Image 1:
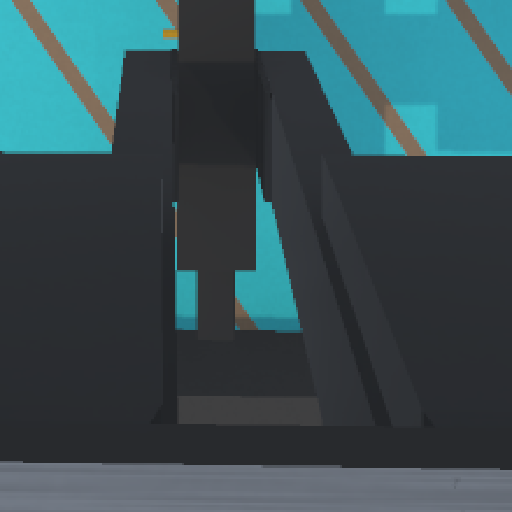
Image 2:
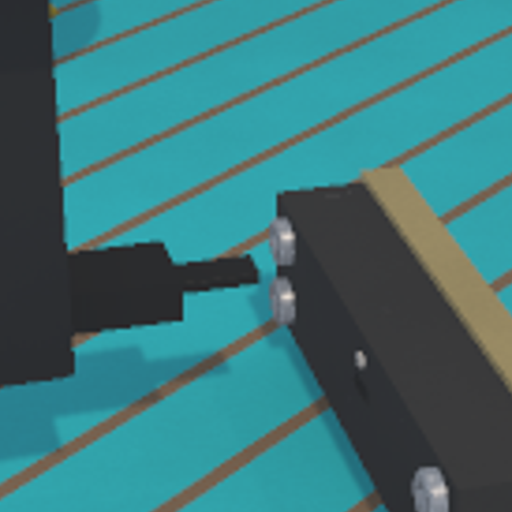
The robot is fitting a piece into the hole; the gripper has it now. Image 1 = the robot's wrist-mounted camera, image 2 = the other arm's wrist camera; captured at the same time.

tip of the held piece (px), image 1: x=215, y=337
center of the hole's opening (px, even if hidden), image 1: x=110, y=365
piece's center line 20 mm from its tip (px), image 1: x=215, y=185
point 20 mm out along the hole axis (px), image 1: x=111, y=221
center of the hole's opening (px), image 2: x=361, y=388
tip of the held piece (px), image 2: x=255, y=268
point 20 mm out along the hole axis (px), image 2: x=192, y=414
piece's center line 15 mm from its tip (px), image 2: x=129, y=285
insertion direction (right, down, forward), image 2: [0.95, -0.14, 0.29]
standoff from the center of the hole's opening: 8.9 mm
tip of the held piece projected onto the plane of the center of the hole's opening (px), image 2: x=327, y=259
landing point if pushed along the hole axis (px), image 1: x=214, y=405

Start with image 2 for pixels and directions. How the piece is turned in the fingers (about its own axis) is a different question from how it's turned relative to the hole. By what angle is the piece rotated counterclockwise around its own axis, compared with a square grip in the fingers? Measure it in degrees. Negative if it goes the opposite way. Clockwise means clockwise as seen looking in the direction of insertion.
0

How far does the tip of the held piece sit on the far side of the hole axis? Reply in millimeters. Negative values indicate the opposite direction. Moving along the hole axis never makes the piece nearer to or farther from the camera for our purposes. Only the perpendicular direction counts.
+6.9

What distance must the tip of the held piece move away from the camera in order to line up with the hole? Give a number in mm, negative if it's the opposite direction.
-6.9

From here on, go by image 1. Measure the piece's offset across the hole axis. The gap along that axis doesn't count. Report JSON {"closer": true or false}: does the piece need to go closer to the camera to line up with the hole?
{"closer": false}

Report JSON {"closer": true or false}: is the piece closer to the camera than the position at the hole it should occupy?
{"closer": true}
